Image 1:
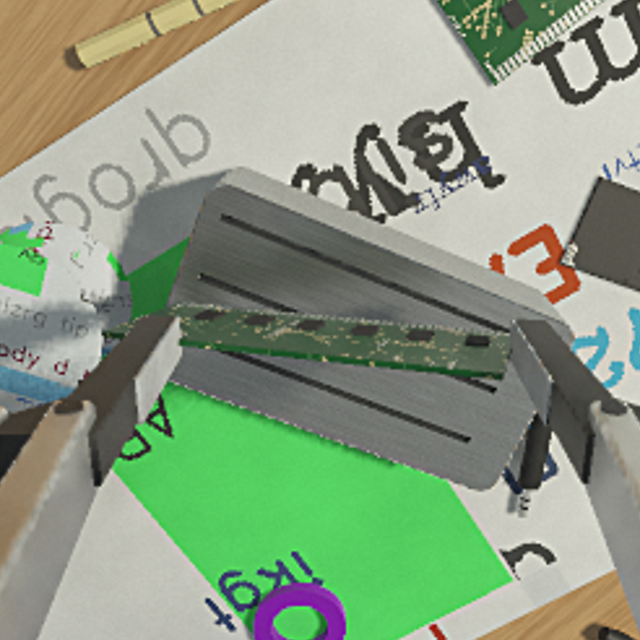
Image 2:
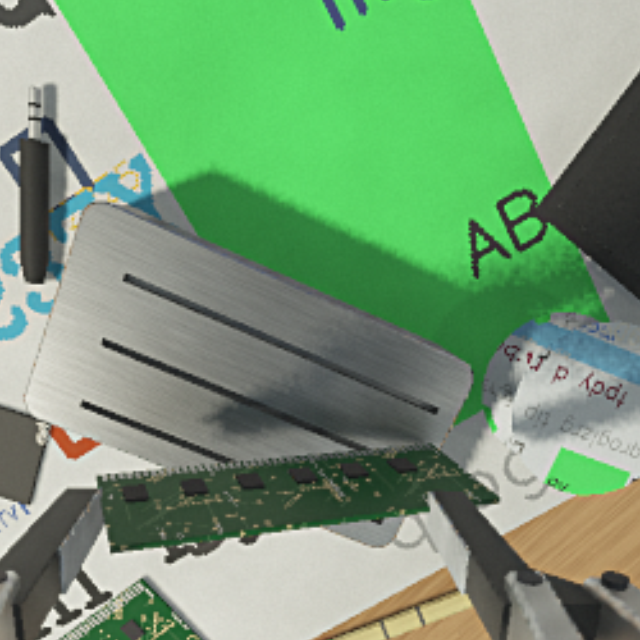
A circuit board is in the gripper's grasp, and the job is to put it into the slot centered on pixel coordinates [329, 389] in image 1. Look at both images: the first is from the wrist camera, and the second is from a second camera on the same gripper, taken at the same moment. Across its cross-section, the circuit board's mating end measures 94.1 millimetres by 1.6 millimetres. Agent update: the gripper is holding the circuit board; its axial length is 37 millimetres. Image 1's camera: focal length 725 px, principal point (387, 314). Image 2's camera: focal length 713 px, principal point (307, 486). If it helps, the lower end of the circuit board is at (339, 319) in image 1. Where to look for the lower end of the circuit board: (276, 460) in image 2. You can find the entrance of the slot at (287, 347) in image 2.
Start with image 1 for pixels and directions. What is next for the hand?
Tilt the circuit board's tail end 17.1° right and 6.0° farther from the camera, pivoting on its leading end. Turn it 22.1° clockwise, as seen from its tail end. Move the circuit board 1.7 mm left and 28.2 mm farther from the camera. Then guide it straight in.
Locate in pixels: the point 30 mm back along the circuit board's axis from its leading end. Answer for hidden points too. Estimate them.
(299, 347)
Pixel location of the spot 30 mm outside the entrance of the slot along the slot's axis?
(326, 438)
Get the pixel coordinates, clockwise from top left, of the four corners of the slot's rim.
(185, 332), (466, 436), (463, 442), (182, 338)
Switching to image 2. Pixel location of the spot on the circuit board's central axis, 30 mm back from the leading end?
(313, 510)
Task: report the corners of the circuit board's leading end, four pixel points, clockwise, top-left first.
(105, 473), (423, 443), (422, 448), (105, 479)
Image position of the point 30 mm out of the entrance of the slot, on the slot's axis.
(290, 365)
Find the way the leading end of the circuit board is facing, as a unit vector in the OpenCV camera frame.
[-0.33, -0.42, 0.84]
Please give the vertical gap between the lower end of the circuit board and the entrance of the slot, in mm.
15.8 mm
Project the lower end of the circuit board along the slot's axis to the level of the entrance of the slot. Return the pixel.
(275, 444)
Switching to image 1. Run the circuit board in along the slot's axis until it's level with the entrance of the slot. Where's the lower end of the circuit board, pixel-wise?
(339, 301)
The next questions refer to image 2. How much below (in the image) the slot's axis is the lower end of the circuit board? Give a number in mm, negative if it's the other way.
28.0
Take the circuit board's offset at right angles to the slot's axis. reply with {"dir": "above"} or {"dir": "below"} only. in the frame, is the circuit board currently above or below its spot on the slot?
{"dir": "below"}
